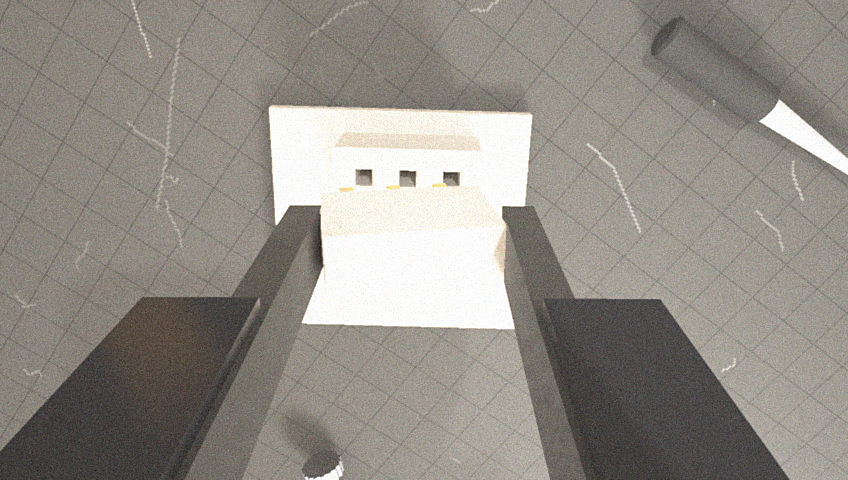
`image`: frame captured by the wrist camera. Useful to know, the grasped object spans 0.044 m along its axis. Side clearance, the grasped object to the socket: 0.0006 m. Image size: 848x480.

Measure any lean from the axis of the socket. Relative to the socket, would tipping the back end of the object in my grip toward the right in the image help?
No
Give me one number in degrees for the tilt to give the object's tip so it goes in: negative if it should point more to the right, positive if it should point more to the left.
-10°
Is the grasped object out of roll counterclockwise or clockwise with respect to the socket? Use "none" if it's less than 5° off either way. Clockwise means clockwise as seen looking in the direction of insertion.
none
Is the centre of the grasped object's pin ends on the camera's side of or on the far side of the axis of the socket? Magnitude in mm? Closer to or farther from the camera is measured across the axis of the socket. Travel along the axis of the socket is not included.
far side, 1 mm
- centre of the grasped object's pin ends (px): (392, 191)
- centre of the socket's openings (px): (407, 179)
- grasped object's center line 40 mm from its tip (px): (413, 252)
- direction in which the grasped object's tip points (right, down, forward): [-0.16, -0.38, 0.91]
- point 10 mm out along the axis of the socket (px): (406, 190)
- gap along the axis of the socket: 9 mm
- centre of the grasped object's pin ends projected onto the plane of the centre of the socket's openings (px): (394, 182)
